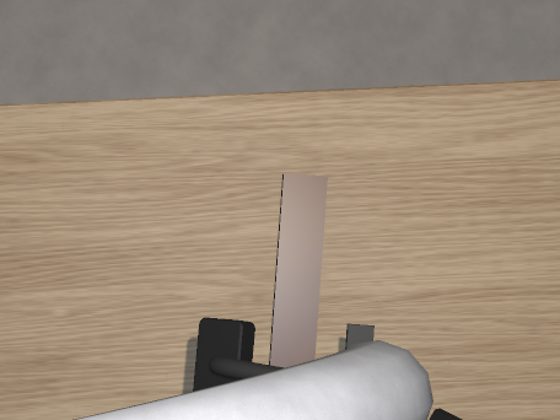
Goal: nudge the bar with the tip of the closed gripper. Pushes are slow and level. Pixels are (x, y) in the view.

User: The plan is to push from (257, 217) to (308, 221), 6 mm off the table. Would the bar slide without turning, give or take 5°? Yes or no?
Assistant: No

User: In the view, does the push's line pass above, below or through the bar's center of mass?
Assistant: Above it

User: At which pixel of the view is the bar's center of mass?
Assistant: (297, 283)

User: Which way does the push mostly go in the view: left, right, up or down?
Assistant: right
